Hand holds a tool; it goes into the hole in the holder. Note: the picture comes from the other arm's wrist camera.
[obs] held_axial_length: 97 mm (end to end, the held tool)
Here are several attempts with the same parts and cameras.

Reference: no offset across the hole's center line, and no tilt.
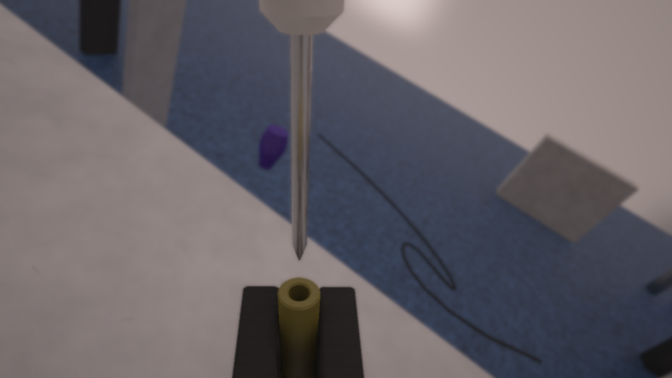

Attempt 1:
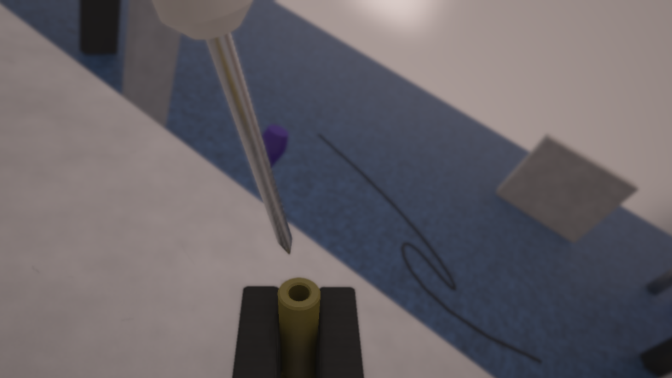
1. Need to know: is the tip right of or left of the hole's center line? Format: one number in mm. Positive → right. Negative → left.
-1.7
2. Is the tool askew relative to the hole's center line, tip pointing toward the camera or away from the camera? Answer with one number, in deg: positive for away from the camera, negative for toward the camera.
9
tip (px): (289, 253)

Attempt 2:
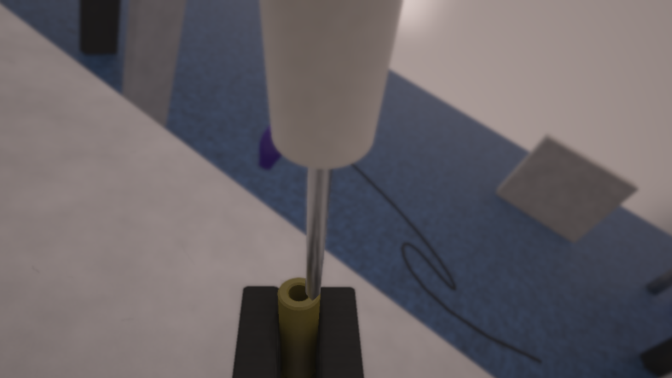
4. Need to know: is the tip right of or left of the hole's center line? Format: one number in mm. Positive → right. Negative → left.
2.5
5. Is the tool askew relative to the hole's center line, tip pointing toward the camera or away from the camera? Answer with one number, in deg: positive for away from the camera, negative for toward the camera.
17
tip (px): (312, 299)

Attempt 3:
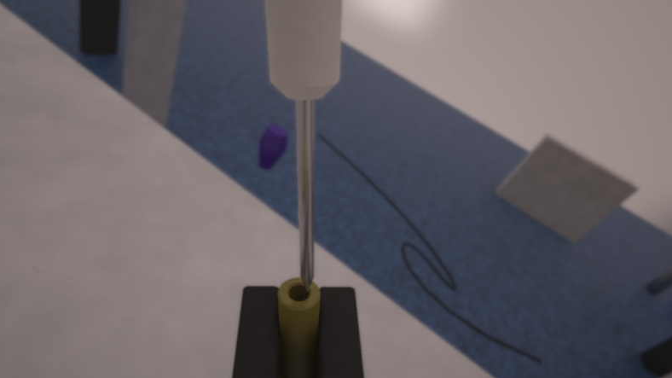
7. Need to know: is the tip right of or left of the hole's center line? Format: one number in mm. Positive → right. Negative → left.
1.6
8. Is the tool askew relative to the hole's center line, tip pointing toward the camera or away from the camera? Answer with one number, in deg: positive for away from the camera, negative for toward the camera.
-5
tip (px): (307, 291)

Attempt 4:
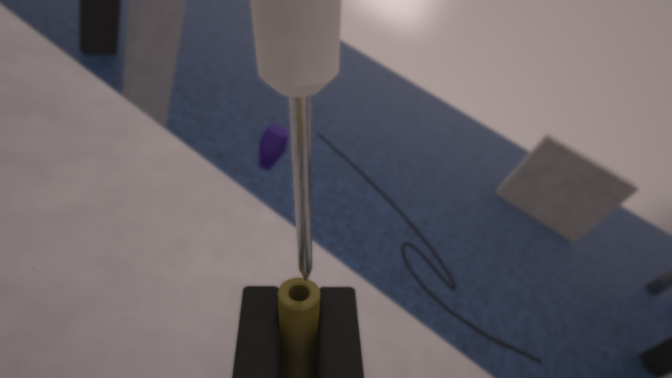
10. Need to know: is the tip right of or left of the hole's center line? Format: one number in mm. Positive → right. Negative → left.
1.3
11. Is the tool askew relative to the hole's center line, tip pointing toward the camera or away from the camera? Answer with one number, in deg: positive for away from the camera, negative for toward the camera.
4
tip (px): (306, 280)

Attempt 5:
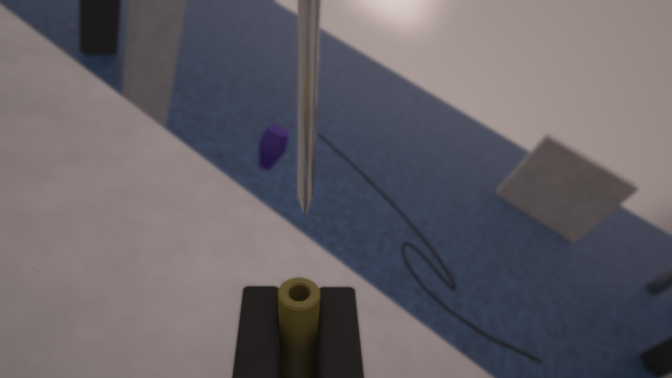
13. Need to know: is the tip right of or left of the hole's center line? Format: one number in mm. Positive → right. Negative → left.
0.9
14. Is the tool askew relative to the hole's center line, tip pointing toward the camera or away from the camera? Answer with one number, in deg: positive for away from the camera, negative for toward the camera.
3
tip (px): (305, 214)

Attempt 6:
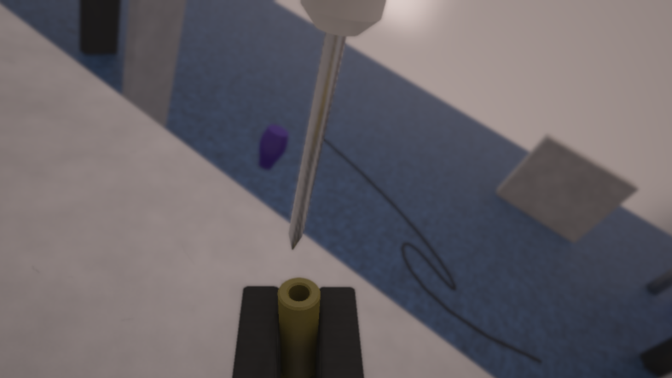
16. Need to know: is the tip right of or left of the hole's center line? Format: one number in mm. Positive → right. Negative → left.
-1.2
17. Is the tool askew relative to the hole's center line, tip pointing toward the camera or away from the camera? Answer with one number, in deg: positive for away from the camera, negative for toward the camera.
3
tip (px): (292, 249)
